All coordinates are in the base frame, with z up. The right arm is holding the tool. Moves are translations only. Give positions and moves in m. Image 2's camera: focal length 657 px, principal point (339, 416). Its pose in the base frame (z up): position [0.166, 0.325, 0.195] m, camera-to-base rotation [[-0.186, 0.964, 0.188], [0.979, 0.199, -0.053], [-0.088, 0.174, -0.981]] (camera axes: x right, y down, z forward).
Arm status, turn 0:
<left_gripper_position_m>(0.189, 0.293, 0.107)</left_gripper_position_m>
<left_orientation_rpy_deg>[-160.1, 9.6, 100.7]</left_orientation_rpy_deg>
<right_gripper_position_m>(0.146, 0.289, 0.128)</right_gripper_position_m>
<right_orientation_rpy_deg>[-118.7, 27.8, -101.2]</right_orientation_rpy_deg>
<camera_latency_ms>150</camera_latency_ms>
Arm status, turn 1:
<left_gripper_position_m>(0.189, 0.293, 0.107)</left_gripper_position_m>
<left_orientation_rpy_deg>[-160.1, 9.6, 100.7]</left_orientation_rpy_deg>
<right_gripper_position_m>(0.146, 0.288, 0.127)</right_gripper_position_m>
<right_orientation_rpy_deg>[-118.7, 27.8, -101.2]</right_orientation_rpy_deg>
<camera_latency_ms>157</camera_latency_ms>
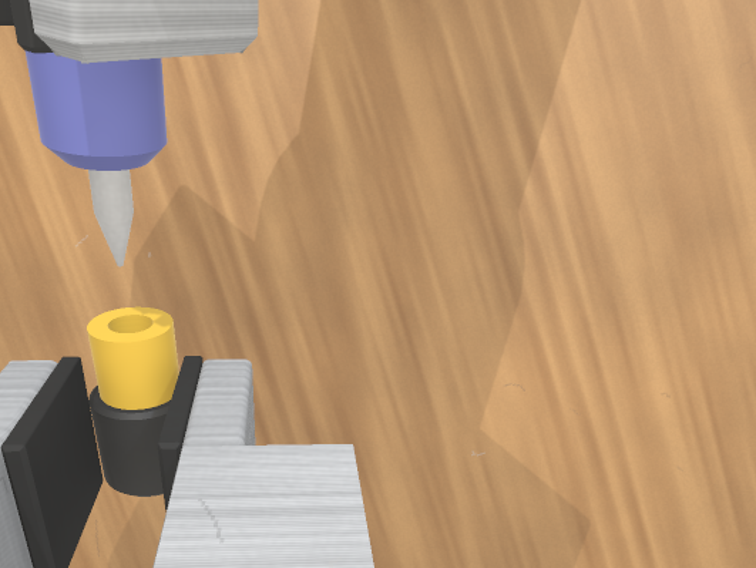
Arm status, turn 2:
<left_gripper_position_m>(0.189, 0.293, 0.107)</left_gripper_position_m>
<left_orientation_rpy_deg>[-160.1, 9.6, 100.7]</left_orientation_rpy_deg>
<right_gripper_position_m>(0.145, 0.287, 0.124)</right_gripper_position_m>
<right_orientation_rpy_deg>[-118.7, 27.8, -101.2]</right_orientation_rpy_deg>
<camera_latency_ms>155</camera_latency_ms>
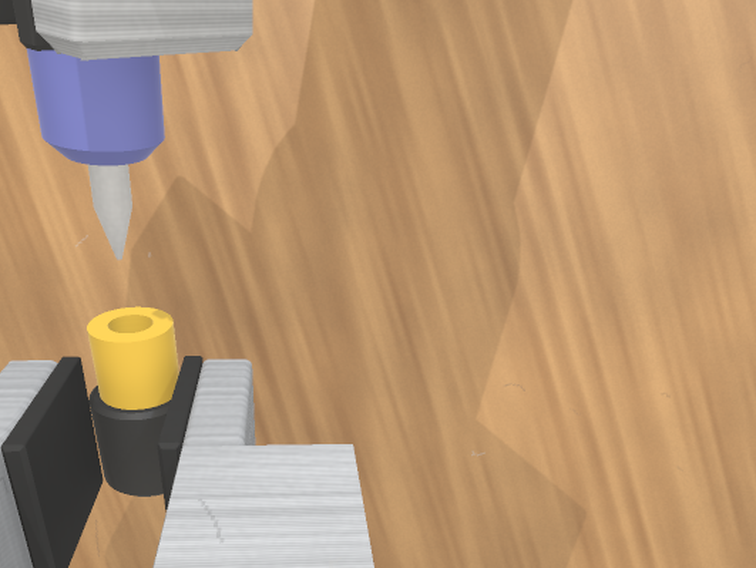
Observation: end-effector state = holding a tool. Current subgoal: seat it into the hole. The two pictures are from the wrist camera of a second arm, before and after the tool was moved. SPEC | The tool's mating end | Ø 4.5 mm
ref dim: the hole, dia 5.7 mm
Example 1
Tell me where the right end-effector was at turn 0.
(0.146, 0.289, 0.128)
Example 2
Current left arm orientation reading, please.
[-160.1, 9.6, 100.7]
